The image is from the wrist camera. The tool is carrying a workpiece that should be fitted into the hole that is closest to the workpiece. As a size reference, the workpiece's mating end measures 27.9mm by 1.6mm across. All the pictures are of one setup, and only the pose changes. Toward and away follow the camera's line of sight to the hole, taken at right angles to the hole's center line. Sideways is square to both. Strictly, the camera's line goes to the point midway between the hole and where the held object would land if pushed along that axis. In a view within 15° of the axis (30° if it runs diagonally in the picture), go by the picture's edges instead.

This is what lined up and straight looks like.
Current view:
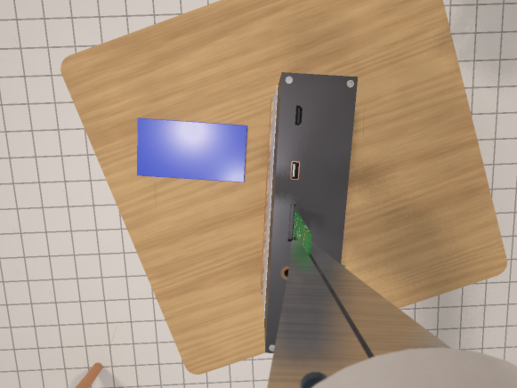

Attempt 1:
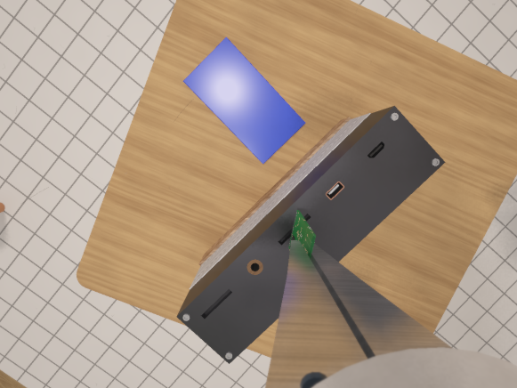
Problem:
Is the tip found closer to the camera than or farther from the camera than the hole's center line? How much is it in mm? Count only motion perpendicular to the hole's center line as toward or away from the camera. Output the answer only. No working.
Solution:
closer, 2.6 mm

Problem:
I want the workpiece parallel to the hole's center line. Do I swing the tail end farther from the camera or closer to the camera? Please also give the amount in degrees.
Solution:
closer, 1°

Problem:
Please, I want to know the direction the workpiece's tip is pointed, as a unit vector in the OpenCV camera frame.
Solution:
[-0.03, -0.14, 0.99]

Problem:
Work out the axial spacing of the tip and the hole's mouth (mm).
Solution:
6.1 mm

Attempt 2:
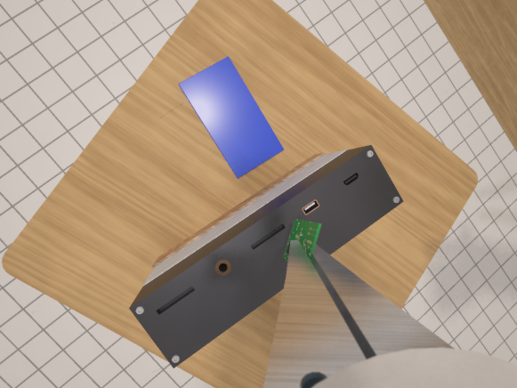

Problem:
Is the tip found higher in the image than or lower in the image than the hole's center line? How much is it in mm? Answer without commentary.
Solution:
higher, 2.2 mm

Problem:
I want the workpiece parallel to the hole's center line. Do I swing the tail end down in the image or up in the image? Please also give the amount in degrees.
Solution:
down, 6°

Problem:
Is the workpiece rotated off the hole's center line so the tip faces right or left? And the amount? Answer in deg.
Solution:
right, 4°

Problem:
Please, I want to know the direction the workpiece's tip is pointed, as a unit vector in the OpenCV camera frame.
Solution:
[-0.12, 0.08, 0.99]

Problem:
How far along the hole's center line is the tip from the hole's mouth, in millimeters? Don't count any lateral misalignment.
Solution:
Can't tell exactly at this size: roughly 15 to 39 mm. A closer look would settle it.

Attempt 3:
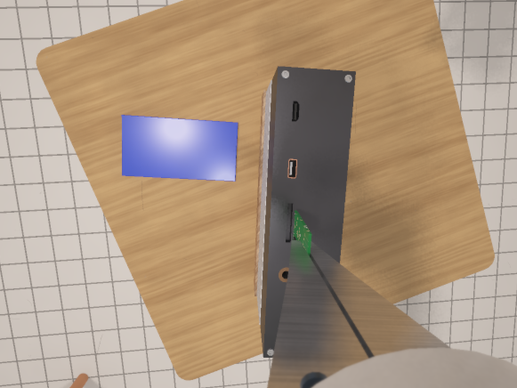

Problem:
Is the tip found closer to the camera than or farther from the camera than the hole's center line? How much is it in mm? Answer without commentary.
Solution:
farther, 2.6 mm

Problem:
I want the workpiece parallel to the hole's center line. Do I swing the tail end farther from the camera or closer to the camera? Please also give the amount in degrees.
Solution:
farther, 2°

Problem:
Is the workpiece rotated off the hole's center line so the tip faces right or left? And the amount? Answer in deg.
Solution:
right, 2°

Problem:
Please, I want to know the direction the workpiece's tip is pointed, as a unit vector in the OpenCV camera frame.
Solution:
[-0.02, -0.12, 0.99]

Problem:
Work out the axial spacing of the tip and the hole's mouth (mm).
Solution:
11.0 mm

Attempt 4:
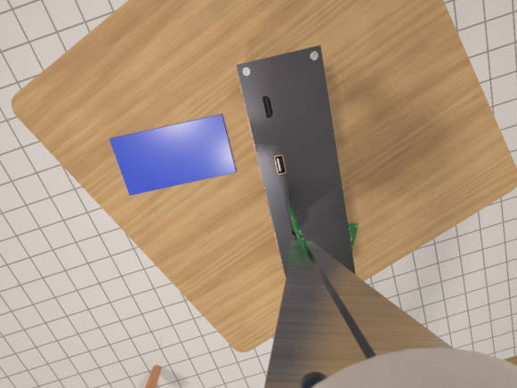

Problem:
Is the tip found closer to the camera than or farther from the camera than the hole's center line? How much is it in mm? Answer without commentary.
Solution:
closer, 0.2 mm

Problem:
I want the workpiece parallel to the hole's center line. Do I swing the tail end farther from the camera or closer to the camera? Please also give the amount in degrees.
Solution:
0°

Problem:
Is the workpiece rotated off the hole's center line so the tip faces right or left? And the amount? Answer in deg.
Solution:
0°

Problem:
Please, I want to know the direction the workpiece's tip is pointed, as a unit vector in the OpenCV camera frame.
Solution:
[-0.04, -0.27, 0.96]

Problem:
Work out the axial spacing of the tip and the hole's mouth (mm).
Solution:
13.2 mm
